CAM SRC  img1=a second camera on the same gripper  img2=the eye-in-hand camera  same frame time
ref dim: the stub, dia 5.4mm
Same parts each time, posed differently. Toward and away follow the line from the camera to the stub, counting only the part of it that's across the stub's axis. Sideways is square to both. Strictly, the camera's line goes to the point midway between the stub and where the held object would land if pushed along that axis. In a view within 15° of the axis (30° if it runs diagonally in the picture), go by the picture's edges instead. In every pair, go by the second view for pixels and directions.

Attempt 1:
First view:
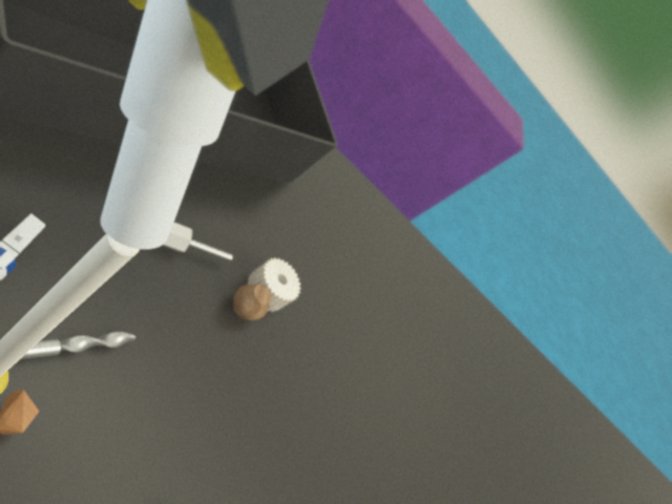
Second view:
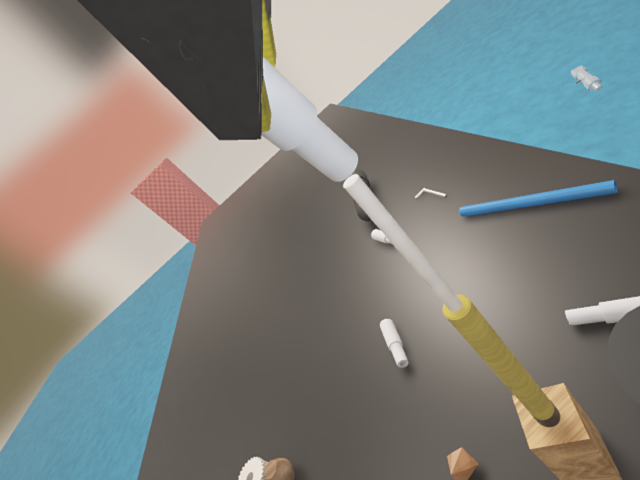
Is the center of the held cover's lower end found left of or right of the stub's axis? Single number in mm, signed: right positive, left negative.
1.1

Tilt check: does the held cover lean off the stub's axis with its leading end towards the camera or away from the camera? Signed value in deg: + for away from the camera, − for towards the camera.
21

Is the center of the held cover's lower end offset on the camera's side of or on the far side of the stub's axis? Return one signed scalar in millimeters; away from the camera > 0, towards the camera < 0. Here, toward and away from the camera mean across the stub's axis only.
-0.4

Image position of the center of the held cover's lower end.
(343, 166)

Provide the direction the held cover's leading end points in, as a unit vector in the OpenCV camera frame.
[0.62, 0.37, 0.69]

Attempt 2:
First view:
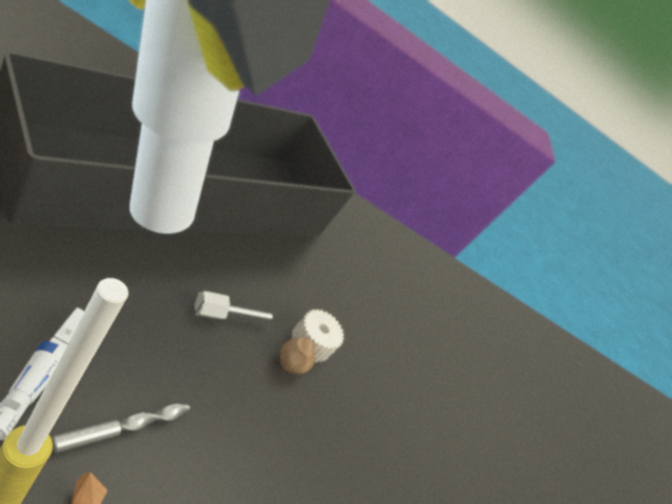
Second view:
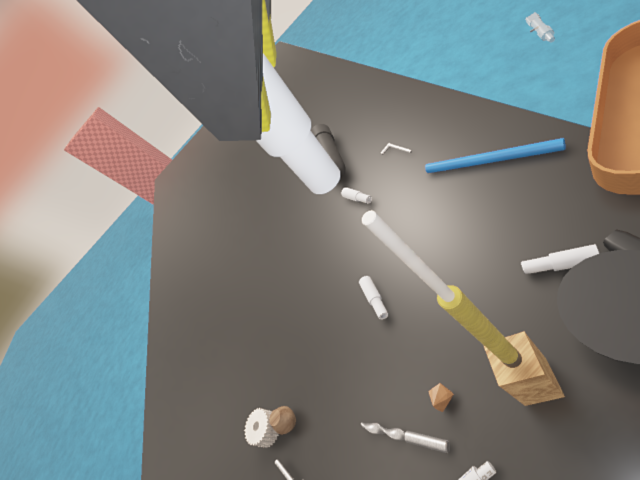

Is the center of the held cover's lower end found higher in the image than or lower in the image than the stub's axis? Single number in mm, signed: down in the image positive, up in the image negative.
1.1

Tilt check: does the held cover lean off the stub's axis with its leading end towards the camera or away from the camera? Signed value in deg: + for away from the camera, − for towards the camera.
12

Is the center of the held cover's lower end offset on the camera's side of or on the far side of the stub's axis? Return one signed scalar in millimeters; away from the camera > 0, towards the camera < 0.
0.8

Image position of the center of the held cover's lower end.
(324, 179)

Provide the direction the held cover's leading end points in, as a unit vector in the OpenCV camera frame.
[0.47, 0.46, 0.75]

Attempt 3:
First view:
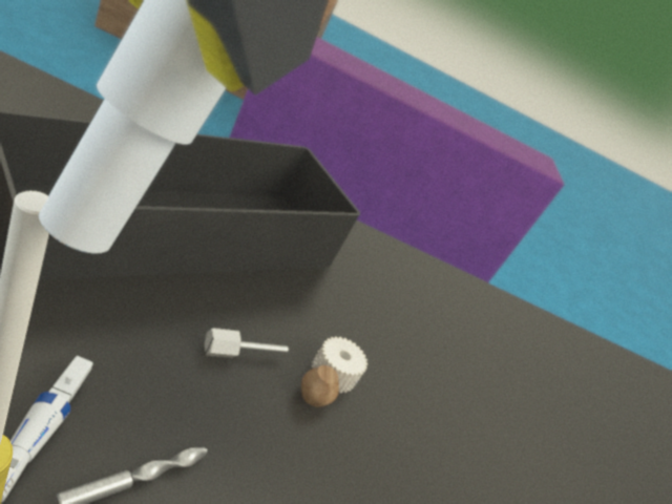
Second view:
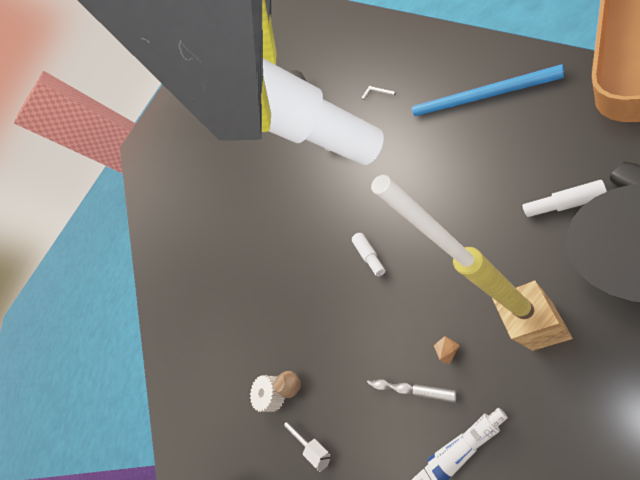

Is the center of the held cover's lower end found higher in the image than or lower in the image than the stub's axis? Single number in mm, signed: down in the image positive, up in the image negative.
-5.2

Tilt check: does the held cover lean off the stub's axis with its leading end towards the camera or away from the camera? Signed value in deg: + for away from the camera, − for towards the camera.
-9

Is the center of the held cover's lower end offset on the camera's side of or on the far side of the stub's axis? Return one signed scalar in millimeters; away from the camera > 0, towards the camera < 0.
8.7

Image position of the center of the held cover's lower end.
(371, 147)

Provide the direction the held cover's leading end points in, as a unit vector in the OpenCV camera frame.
[0.83, 0.26, 0.50]

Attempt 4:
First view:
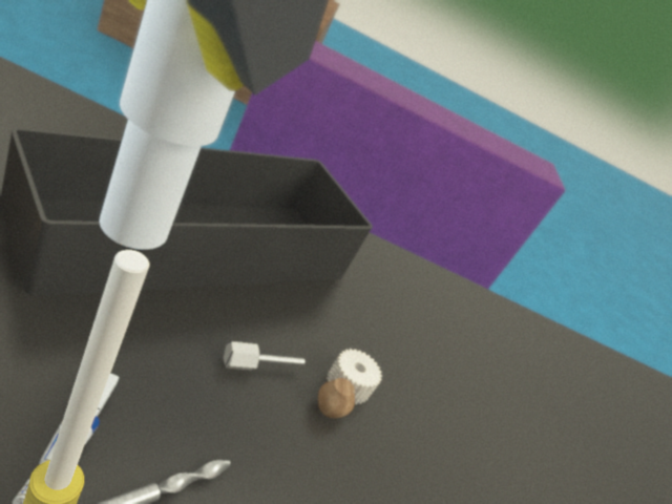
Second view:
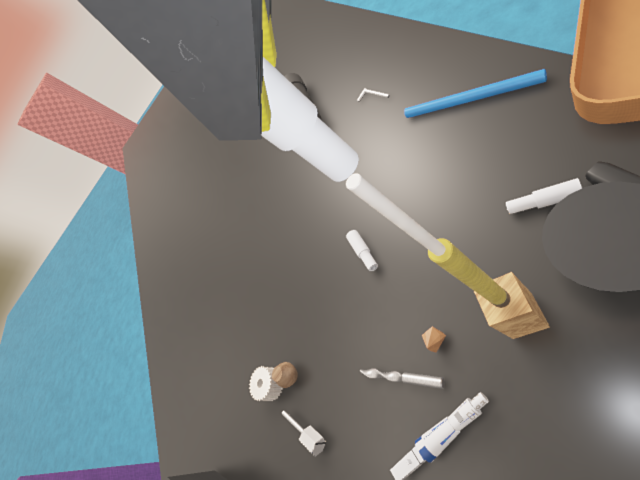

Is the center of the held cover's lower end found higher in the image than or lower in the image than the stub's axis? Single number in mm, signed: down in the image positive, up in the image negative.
-1.8

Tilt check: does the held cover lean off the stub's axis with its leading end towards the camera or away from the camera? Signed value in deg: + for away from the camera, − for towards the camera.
0

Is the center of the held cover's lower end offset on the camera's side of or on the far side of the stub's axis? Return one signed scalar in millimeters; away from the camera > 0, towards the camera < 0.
-1.1

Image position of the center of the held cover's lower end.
(343, 165)

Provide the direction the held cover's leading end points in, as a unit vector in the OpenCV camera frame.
[0.63, 0.36, 0.69]

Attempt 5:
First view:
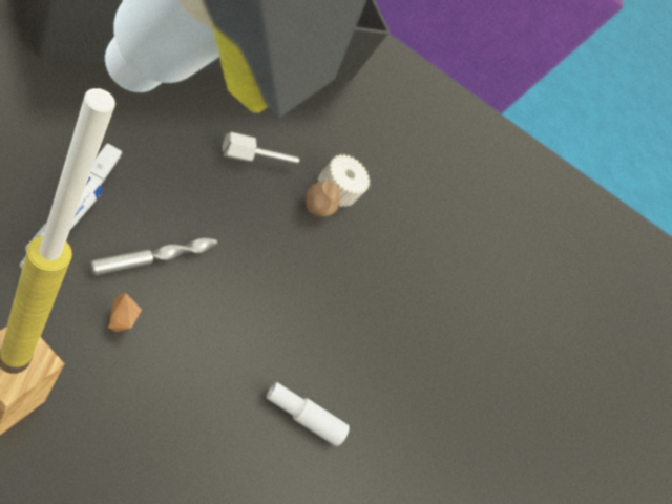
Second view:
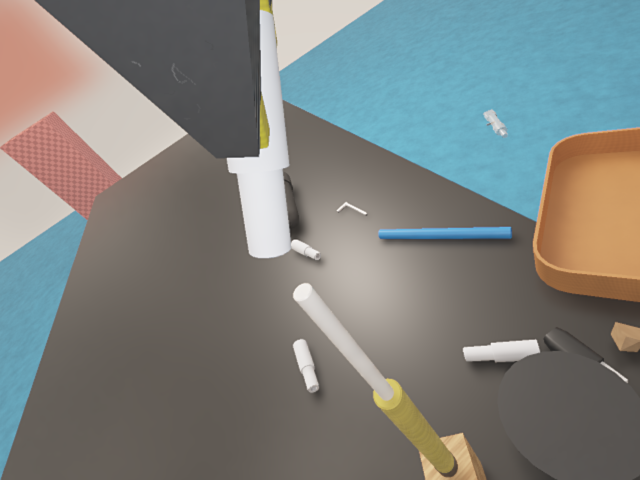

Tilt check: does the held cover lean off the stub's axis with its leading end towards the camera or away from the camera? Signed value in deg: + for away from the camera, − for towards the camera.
-10

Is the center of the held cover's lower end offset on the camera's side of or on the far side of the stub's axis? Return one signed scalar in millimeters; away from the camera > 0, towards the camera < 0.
3.6

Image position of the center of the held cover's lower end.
(270, 250)

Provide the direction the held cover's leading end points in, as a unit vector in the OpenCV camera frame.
[0.08, 0.95, 0.30]

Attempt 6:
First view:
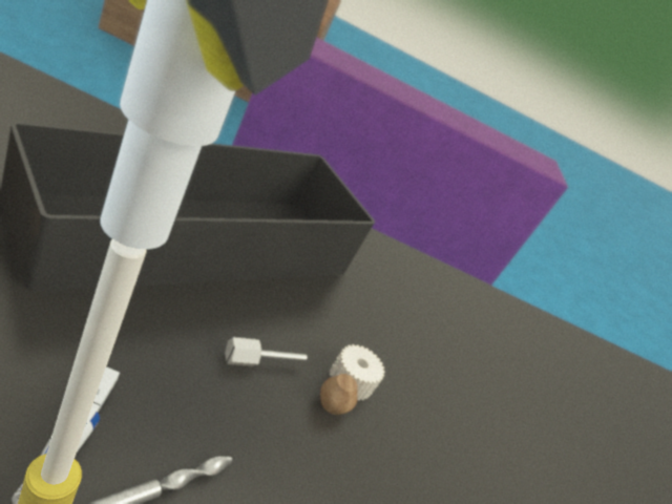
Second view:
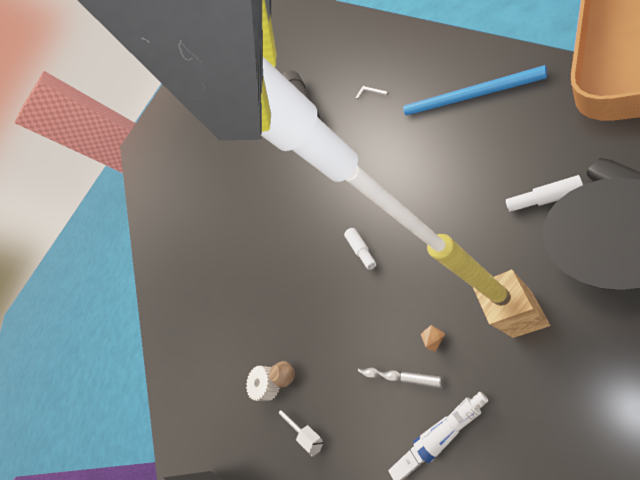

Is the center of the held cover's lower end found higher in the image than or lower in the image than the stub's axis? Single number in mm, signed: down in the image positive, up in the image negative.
0.0

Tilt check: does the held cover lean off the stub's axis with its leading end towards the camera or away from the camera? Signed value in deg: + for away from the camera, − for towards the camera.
0

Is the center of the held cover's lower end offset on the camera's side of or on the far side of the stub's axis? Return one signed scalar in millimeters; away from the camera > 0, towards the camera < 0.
0.0

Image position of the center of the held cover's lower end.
(343, 166)

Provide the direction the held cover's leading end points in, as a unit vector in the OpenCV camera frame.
[0.62, 0.37, 0.69]
